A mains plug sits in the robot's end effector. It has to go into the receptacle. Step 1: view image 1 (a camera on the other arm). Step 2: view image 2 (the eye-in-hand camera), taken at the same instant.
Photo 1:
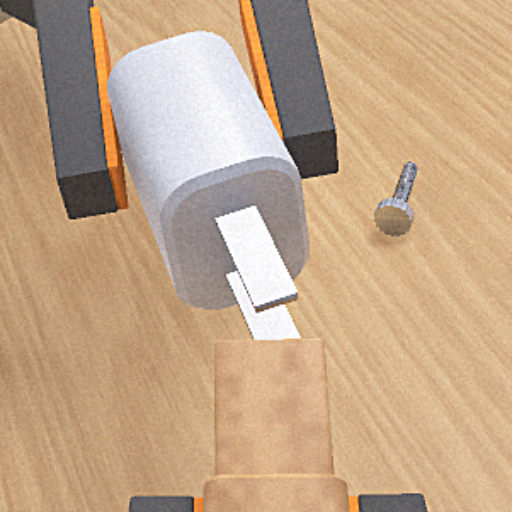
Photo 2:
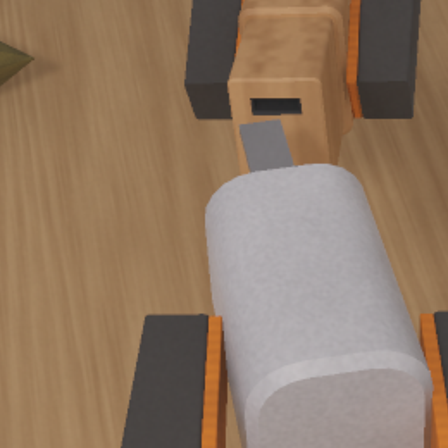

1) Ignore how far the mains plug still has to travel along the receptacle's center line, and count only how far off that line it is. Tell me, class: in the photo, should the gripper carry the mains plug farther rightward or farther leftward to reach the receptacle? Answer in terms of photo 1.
It should carry it farther leftward.
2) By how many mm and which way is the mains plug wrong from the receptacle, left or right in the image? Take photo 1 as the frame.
1.9 mm right
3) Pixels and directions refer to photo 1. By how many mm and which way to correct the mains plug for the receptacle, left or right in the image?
1.9 mm left
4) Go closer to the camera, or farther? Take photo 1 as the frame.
Farther.
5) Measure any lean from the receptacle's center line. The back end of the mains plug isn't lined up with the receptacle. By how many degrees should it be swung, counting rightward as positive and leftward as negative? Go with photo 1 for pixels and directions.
+18°
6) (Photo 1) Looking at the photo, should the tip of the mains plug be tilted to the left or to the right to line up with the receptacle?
To the left.
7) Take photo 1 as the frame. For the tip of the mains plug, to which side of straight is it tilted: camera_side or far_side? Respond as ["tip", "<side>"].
["tip", "camera_side"]
